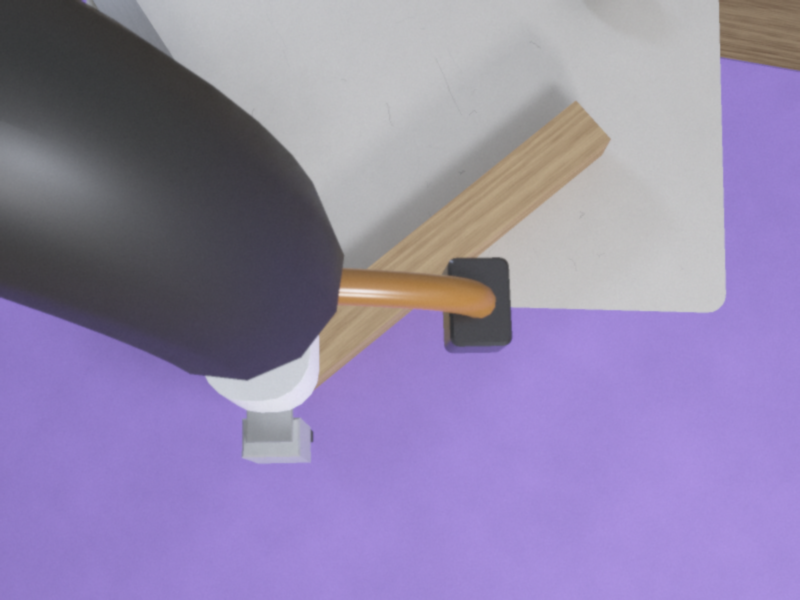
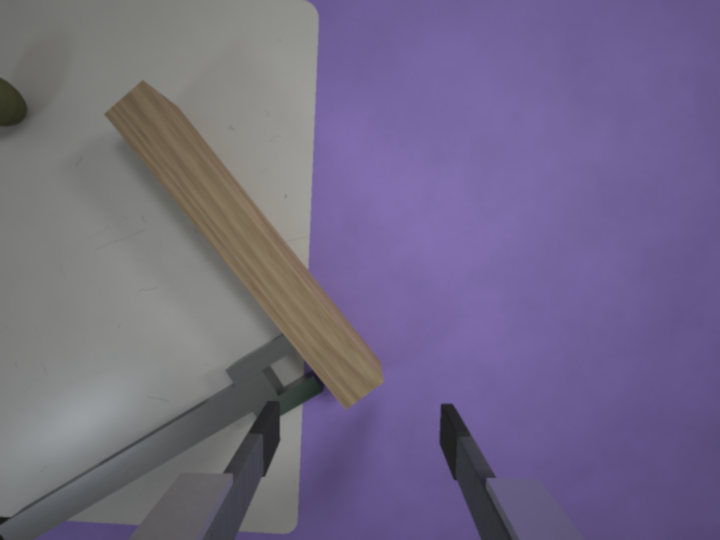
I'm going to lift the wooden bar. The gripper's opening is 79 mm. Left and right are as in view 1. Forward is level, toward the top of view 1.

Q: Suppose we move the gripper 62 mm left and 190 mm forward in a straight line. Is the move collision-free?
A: Yes
